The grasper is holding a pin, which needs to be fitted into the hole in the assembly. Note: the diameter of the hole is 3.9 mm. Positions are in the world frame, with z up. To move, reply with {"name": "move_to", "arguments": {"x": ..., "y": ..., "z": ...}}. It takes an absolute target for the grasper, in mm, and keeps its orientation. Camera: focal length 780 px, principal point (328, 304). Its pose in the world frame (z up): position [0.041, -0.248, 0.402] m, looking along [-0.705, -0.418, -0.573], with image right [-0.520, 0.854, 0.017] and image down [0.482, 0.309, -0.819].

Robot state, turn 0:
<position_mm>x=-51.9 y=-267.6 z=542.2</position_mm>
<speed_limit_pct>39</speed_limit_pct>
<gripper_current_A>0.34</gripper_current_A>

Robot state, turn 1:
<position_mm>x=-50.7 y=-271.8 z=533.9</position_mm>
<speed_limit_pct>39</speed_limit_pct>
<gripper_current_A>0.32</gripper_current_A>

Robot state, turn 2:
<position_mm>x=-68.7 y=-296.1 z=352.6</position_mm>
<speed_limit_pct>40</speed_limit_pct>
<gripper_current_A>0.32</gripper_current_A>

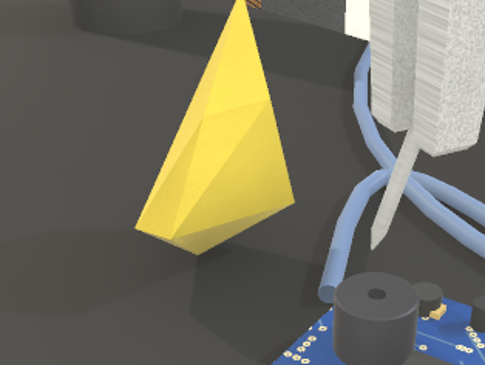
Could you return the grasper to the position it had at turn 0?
{"name": "move_to", "arguments": {"x": -51.9, "y": -267.6, "z": 542.2}}
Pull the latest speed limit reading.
40%
